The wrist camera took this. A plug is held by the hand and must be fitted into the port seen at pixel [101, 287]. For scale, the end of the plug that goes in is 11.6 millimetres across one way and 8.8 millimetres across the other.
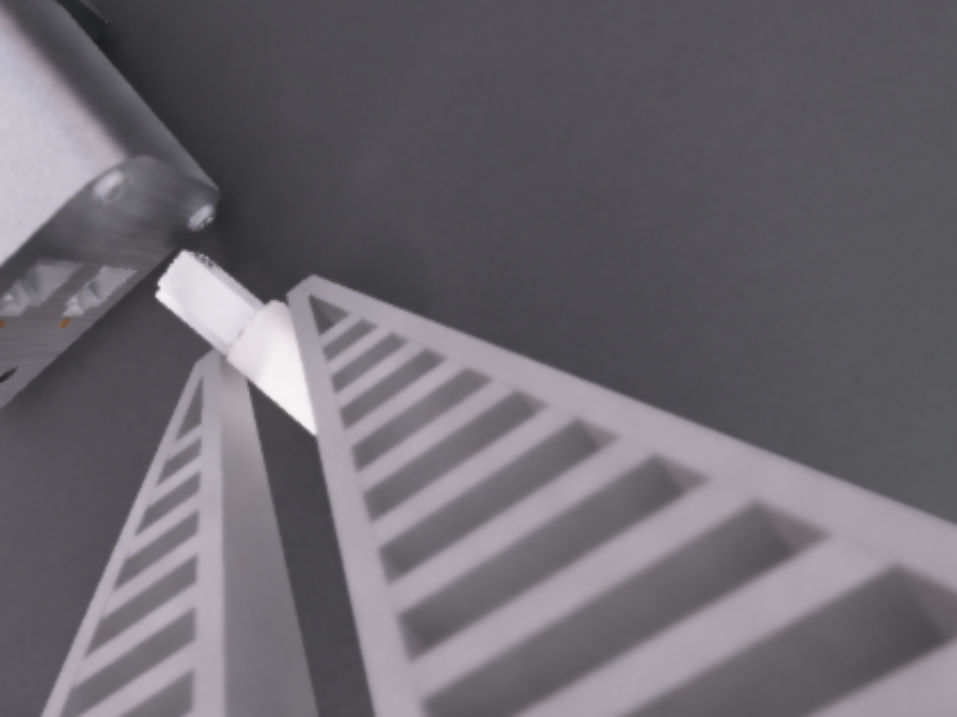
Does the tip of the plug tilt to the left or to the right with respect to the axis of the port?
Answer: left

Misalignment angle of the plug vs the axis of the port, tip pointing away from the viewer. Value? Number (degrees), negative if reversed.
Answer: 2
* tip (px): [180, 268]
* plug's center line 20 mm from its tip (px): [277, 349]
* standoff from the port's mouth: 6 mm
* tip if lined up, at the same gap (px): [123, 314]
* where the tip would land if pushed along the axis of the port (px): [158, 241]
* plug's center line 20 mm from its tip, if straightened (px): [261, 366]
